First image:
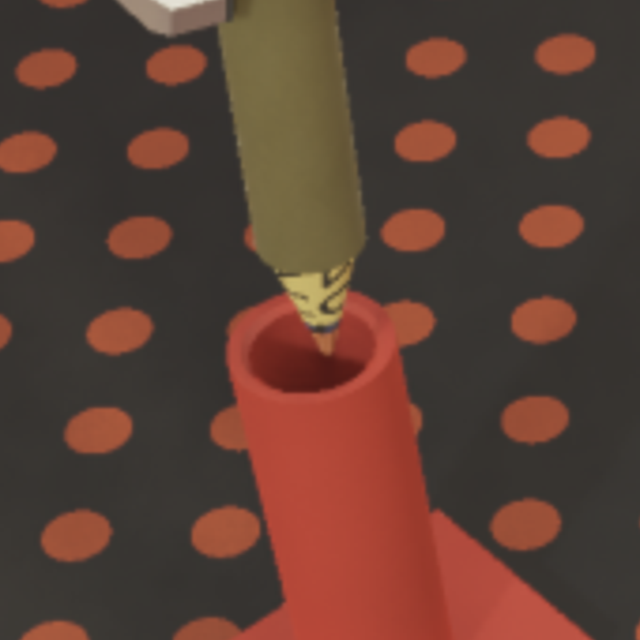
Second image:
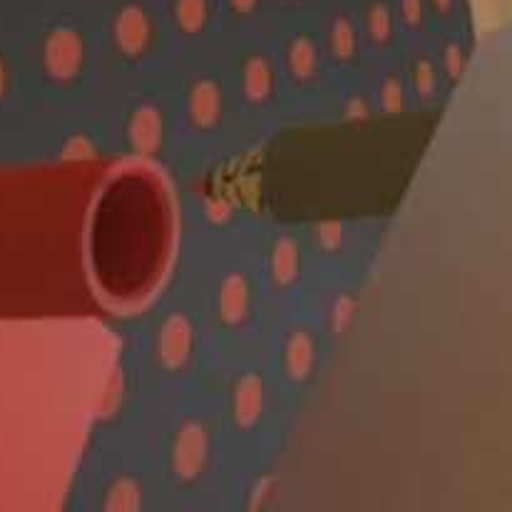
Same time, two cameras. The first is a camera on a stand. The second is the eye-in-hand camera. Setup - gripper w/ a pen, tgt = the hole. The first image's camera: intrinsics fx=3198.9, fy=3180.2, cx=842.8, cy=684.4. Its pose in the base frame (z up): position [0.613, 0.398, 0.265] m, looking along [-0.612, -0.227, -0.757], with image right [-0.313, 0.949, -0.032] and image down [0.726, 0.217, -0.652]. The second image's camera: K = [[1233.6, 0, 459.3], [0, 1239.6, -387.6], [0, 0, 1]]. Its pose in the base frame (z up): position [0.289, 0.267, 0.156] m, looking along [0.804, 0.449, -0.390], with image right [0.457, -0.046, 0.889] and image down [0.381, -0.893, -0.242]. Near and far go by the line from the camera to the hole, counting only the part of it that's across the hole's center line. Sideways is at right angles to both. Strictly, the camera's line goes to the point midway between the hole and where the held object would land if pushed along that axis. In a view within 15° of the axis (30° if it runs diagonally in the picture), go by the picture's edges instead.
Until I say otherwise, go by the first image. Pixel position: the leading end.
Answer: (327, 350)
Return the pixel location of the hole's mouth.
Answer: (311, 344)
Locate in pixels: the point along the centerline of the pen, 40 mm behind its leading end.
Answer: (275, 9)
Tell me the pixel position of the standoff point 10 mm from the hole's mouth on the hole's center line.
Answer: (294, 268)
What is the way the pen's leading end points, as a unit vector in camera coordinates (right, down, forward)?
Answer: [-0.01, 0.66, 0.75]
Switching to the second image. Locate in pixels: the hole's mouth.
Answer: (133, 233)
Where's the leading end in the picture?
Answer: (189, 188)
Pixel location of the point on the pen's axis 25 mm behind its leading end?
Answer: (368, 165)
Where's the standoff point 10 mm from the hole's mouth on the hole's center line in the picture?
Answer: (203, 229)
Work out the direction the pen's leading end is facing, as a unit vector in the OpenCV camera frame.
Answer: [-0.87, 0.28, 0.40]
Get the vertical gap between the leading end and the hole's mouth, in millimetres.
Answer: 4 mm
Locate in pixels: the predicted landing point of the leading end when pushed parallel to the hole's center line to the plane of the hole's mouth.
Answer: (160, 190)
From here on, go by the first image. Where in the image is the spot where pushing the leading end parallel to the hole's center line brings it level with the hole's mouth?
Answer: (334, 383)
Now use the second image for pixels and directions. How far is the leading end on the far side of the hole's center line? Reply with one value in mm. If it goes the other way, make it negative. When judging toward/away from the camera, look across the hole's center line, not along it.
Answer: 5
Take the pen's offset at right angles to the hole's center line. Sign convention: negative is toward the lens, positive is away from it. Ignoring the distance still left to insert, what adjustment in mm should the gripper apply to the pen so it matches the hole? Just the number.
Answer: -5
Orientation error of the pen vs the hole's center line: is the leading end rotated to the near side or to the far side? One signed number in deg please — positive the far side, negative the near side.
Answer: 1.5
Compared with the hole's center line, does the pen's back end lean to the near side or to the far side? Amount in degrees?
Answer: near side, 1.5 degrees
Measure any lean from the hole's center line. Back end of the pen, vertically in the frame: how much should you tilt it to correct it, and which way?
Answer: 1.9°, down
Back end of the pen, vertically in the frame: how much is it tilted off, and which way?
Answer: 1.9°, up
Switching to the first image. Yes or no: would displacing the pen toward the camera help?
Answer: No
